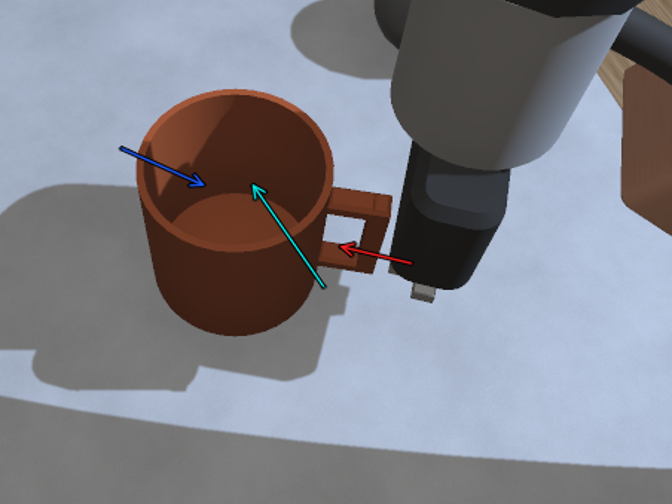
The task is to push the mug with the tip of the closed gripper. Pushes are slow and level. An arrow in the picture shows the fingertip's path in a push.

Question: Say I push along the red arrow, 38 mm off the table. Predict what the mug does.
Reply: It slides along with almost no turn.
